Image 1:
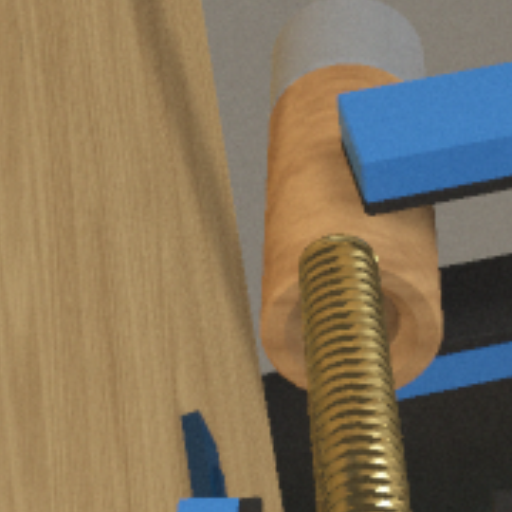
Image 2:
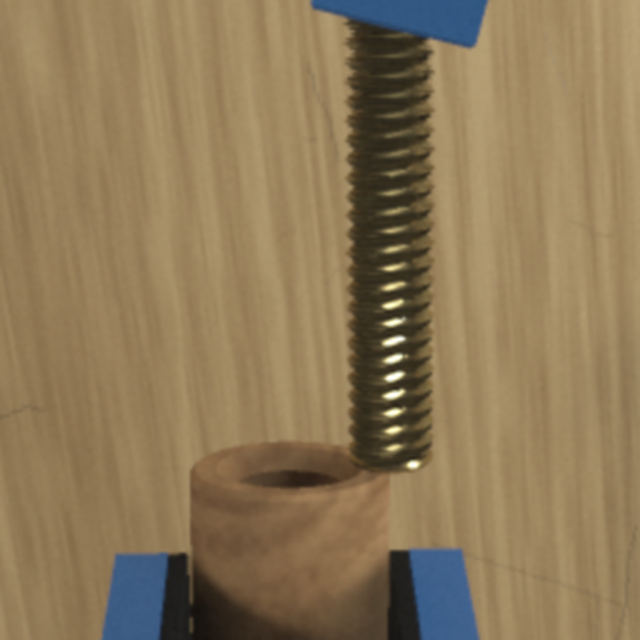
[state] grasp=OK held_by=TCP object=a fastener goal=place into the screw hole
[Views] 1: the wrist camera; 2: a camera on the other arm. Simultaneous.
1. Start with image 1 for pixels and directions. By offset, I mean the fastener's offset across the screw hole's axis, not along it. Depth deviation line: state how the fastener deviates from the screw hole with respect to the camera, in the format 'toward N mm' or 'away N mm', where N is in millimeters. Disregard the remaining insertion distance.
toward 6.9 mm

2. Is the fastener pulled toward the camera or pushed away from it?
pulled

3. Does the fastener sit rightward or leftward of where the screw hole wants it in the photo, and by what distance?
Leftward, 1.0 mm

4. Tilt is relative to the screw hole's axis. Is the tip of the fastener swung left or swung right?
It's swung left.

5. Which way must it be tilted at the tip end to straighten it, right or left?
right
